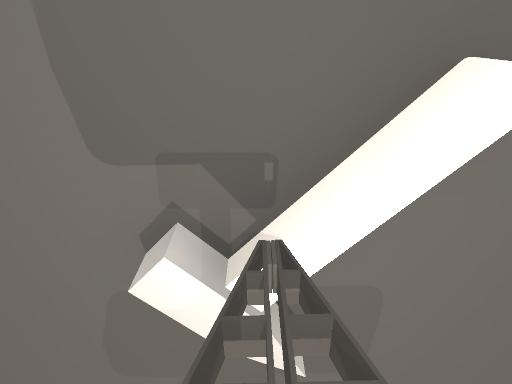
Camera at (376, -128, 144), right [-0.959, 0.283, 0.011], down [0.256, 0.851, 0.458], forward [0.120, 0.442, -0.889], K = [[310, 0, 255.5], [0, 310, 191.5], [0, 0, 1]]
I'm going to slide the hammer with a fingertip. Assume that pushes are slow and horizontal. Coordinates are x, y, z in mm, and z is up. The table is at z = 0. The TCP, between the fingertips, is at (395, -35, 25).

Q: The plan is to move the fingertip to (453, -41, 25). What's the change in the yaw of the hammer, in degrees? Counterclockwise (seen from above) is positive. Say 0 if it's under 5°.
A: 22

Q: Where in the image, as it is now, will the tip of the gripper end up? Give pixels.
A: (154, 271)

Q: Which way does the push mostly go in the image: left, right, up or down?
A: left

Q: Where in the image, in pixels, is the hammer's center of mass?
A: (230, 292)

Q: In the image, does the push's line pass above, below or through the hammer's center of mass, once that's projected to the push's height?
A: Above it

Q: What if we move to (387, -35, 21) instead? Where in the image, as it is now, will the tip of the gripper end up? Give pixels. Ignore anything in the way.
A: (285, 245)

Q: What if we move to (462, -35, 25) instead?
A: (143, 284)
